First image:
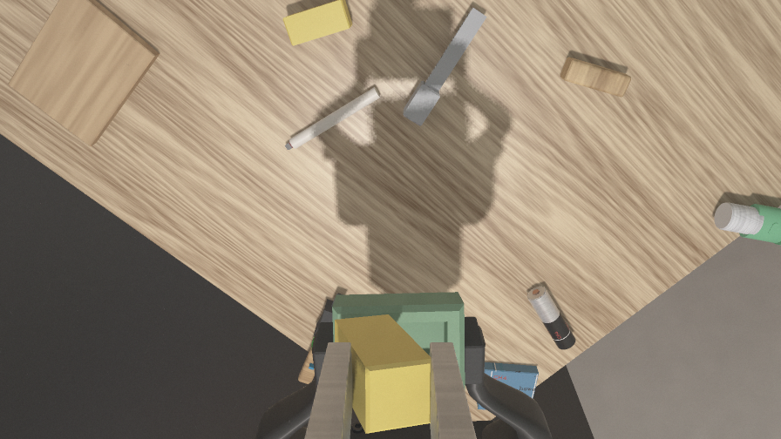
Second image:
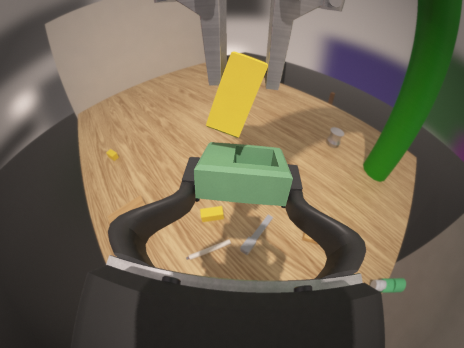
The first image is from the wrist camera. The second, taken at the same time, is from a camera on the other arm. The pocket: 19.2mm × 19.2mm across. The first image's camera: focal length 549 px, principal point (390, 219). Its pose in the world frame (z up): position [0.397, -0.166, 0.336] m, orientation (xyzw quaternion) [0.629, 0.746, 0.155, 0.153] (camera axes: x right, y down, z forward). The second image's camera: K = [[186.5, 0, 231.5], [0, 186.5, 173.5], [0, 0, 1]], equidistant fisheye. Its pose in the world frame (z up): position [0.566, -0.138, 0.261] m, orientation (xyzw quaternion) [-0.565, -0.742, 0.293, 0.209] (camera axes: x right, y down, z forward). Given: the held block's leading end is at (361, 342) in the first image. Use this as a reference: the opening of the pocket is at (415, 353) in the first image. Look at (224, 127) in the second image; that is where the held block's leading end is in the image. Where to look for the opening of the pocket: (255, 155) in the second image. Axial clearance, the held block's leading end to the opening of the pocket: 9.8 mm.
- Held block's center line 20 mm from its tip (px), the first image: (381, 370)
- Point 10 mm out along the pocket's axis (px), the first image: (417, 366)
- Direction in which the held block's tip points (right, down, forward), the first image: [-0.30, -0.13, 0.95]
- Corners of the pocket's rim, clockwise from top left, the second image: (236, 146), (273, 149), (278, 166), (233, 162)
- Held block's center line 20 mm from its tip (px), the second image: (238, 88)
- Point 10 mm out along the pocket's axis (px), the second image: (257, 134)
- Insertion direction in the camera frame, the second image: [-0.06, 0.87, 0.50]
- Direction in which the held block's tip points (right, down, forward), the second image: [-0.34, 0.79, 0.51]
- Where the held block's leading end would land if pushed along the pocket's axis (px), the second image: (223, 146)
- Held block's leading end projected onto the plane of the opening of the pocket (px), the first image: (362, 331)
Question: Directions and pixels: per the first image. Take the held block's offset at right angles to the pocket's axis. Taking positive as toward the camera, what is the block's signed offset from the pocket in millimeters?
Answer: +7.1 mm
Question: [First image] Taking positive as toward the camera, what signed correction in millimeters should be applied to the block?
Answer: -7.1 mm
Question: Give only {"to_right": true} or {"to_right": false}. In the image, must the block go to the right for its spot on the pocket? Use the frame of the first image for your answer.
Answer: {"to_right": true}
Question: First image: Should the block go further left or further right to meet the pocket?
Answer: right
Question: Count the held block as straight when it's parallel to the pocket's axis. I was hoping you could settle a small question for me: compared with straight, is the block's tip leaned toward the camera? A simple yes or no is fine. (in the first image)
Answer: Yes
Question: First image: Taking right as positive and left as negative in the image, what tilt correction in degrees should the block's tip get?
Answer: 17°
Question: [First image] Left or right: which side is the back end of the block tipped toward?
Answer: Right
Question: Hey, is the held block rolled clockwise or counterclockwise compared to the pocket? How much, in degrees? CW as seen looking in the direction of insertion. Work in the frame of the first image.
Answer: 1 deg clockwise
